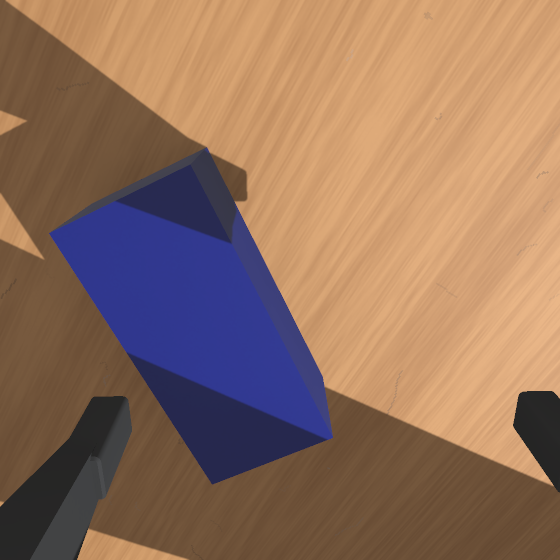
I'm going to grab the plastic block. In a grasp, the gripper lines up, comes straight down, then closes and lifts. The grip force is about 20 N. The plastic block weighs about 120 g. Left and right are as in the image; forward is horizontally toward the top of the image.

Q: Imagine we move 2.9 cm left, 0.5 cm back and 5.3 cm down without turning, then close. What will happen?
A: It's held firmly, and lifts cleanly.
